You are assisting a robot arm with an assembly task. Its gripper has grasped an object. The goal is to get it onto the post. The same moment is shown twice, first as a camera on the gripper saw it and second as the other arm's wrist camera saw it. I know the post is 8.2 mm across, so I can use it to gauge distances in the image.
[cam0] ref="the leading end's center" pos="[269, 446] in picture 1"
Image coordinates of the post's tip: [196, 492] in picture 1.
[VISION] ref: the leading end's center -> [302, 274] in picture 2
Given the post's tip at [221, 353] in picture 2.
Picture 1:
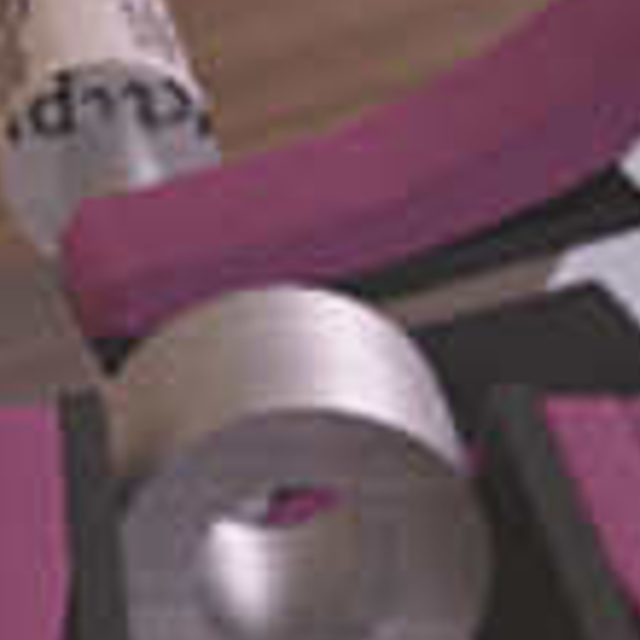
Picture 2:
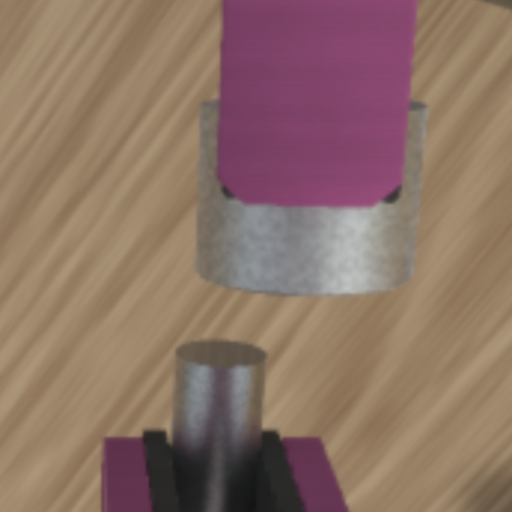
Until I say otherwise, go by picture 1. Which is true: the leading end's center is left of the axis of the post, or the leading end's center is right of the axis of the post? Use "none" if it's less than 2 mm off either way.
right
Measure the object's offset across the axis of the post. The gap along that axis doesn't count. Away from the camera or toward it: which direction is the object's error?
Toward the camera.
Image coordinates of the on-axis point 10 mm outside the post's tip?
[219, 576]
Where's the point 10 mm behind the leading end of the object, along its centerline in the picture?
[290, 539]
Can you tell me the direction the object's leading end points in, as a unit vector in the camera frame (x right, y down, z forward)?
[0.03, -0.47, 0.88]
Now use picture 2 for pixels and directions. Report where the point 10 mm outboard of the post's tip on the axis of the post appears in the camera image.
[228, 241]
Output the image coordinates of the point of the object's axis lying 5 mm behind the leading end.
[306, 214]
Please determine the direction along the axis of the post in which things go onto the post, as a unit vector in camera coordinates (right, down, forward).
[-0.01, 0.92, 0.40]
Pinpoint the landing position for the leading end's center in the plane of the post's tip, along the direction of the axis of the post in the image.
[294, 368]
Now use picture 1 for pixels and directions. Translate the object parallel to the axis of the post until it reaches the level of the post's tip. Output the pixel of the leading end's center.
[248, 381]
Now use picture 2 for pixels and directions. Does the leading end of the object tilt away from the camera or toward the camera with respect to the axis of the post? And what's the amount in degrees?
toward, 2 degrees
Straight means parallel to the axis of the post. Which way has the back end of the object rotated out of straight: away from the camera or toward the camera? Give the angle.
Away from the camera, 2°
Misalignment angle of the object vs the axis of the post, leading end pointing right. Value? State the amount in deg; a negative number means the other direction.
+2
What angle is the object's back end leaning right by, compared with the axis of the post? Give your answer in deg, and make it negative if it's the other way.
-2
